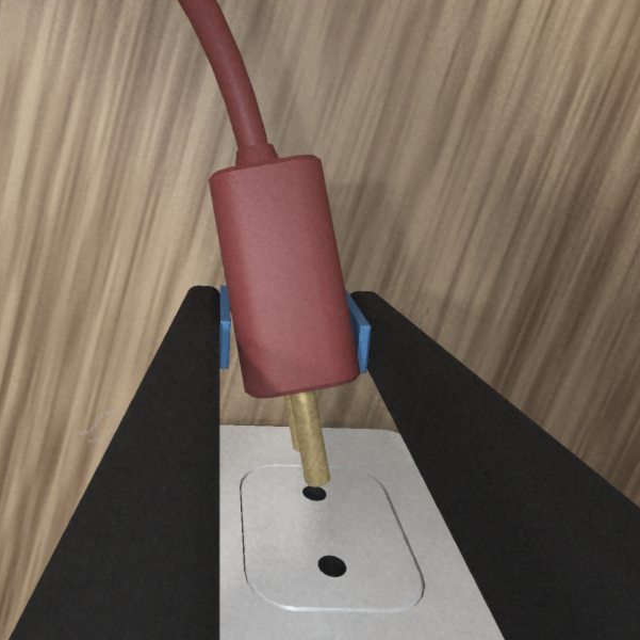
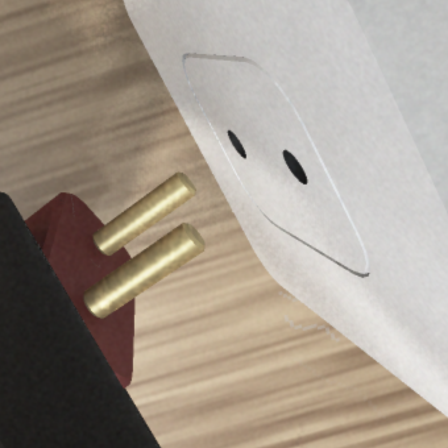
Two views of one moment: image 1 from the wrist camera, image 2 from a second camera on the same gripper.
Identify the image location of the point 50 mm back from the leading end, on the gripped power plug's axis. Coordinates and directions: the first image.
(263, 201)

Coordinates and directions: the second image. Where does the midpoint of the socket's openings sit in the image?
(263, 154)

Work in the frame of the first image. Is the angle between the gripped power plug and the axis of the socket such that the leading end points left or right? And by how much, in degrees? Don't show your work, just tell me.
right, 15°

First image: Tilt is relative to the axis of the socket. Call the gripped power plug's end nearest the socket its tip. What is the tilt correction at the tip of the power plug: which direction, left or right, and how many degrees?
Left, 15°

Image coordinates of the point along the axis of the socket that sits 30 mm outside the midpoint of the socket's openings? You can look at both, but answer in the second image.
(64, 267)

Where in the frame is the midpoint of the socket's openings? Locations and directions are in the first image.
(322, 526)

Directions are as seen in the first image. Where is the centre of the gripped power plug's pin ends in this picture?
(310, 464)

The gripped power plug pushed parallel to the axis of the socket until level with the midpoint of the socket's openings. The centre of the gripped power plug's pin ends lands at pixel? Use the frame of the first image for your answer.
(306, 514)

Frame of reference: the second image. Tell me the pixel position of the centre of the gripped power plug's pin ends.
(192, 205)

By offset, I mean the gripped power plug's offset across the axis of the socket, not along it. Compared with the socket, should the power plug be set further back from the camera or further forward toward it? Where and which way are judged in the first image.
Further forward

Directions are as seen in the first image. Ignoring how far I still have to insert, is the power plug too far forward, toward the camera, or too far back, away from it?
It's too far back.

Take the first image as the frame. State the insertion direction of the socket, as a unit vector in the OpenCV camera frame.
[-0.04, 0.98, 0.21]

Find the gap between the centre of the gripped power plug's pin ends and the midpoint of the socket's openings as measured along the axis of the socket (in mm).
11 mm

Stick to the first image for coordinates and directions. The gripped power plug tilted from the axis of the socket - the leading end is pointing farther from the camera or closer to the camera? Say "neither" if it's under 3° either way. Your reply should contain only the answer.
closer

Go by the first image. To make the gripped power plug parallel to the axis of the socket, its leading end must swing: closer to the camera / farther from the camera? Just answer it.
farther

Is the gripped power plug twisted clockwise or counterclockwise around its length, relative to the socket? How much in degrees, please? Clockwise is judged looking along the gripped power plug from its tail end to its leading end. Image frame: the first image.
0°

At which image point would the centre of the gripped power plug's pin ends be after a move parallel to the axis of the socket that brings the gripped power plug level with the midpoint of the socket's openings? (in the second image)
(262, 166)

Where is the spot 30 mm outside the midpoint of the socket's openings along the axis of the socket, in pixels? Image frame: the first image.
(335, 376)

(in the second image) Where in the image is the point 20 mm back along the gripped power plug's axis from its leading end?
(81, 283)

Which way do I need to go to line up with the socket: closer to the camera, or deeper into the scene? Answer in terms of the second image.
Closer to the camera.

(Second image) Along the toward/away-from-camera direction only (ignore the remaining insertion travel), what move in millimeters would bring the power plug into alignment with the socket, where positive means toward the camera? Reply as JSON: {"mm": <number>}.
{"mm": 4}

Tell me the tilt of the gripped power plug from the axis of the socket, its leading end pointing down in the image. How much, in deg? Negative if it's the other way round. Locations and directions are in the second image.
-6

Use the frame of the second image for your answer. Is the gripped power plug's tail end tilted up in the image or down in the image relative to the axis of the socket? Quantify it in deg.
down, 6°
